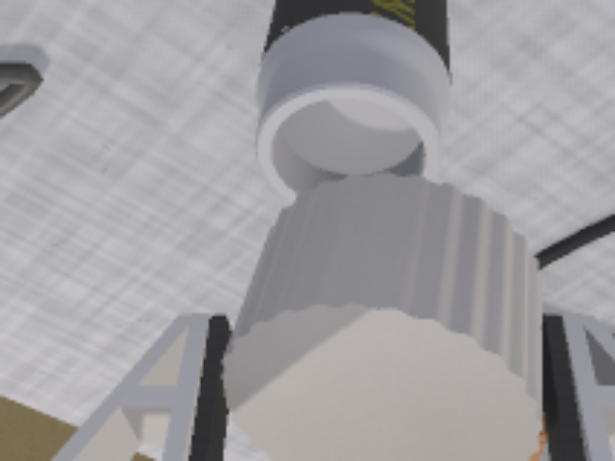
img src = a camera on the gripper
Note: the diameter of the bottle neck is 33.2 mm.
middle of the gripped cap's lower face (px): (400, 276)
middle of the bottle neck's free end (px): (348, 157)
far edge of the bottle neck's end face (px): (346, 217)
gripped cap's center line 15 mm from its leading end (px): (384, 367)
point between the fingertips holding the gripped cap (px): (385, 330)
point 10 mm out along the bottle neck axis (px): (344, 200)
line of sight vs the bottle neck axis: 45°
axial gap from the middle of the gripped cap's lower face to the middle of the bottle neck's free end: 28 mm
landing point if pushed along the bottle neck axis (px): (402, 142)
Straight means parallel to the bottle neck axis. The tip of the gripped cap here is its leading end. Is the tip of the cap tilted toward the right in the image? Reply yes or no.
yes
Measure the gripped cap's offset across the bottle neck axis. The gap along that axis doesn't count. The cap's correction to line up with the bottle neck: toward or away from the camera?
Away
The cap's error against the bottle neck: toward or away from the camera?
Toward
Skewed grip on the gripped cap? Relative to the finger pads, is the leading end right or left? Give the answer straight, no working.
right
